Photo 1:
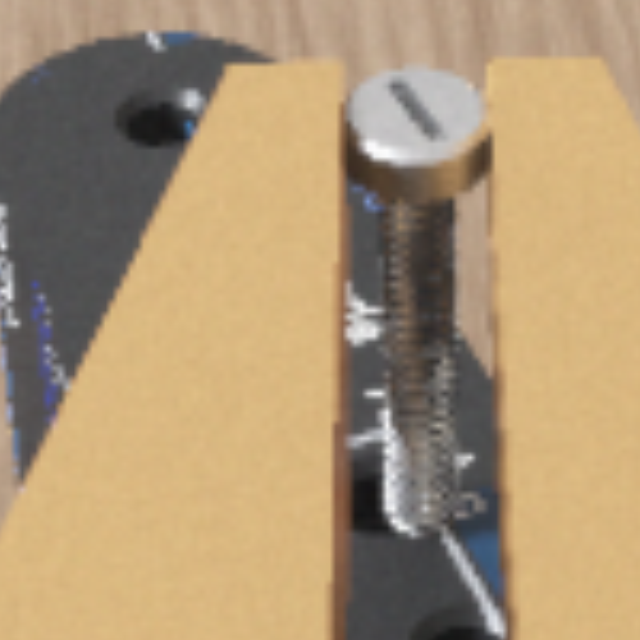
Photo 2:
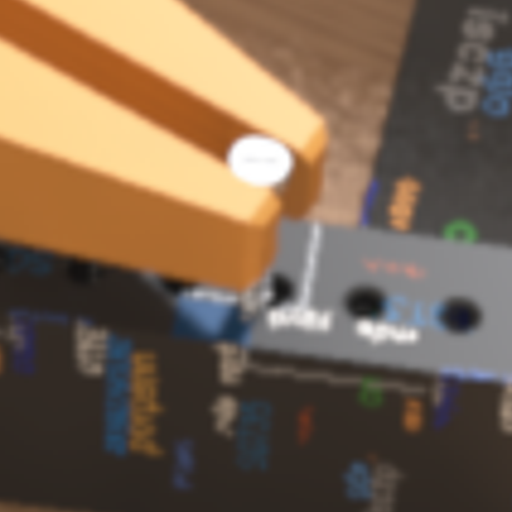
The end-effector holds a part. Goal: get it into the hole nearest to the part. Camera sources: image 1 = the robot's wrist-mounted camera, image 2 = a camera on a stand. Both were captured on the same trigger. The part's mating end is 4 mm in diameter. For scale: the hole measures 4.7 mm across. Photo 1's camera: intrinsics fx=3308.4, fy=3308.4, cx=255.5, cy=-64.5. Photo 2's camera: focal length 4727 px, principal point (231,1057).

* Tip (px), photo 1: (423,512)
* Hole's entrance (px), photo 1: (379,494)
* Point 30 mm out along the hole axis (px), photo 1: (366,57)
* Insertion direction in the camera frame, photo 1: [0.04, 0.82, 0.57]
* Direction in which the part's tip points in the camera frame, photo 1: [0.04, 0.82, 0.57]
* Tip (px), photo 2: (252,297)
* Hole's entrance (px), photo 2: (271,290)
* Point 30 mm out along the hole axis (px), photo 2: (281,141)
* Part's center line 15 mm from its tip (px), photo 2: (256,224)
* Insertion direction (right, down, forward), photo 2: [-0.03, 0.48, 0.88]
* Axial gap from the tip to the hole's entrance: 0.1 mm
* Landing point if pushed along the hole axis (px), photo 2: (251,298)
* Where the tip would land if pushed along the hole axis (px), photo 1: (423,514)

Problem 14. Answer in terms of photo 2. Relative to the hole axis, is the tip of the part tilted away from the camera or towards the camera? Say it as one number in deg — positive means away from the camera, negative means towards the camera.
0

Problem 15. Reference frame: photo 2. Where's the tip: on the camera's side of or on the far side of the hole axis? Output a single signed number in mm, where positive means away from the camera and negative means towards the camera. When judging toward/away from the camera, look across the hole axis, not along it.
-1.4
